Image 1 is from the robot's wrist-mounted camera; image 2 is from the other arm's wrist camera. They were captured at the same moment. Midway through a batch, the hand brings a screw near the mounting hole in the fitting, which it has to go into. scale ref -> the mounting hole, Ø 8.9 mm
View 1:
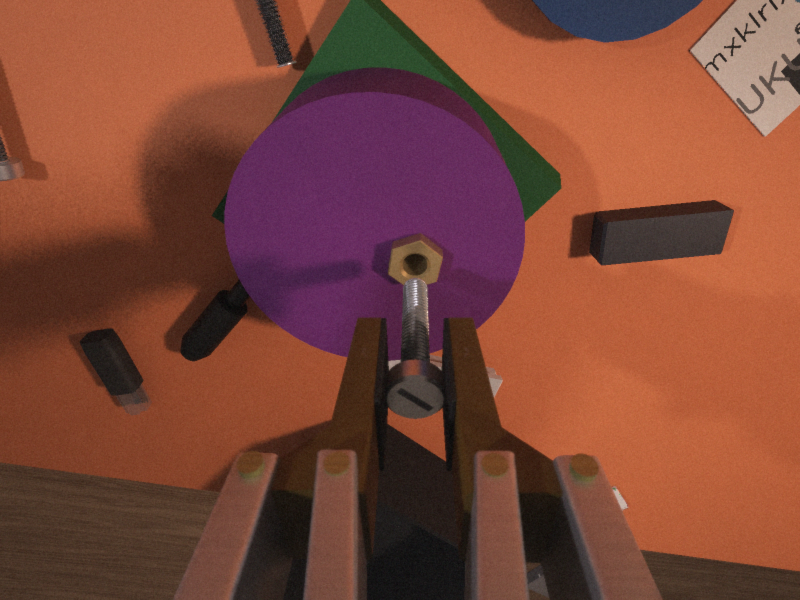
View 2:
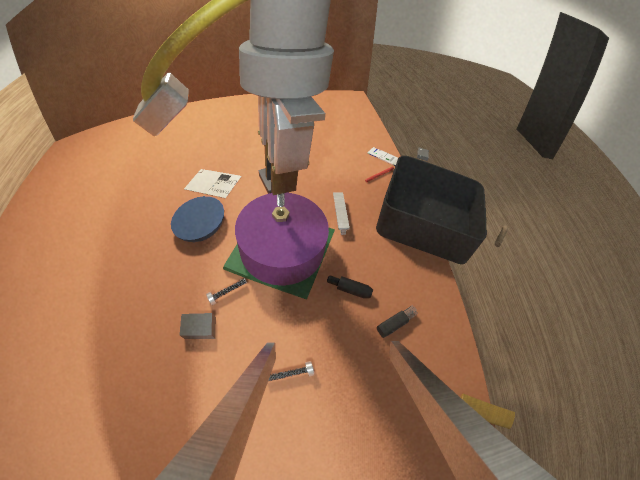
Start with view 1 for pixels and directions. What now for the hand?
It's lined up and straight, so guide it straight in.
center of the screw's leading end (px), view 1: [415, 287]
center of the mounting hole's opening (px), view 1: [415, 266]
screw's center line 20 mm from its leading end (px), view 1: [415, 325]
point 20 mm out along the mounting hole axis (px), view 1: [415, 299]
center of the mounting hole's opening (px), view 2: [280, 212]
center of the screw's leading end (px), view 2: [280, 204]
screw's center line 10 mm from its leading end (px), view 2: [280, 198]
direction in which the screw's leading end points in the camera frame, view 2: [-0.12, 0.57, 0.81]
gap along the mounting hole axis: 14 mm
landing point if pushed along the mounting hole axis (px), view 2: [280, 212]
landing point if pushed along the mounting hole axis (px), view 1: [415, 266]
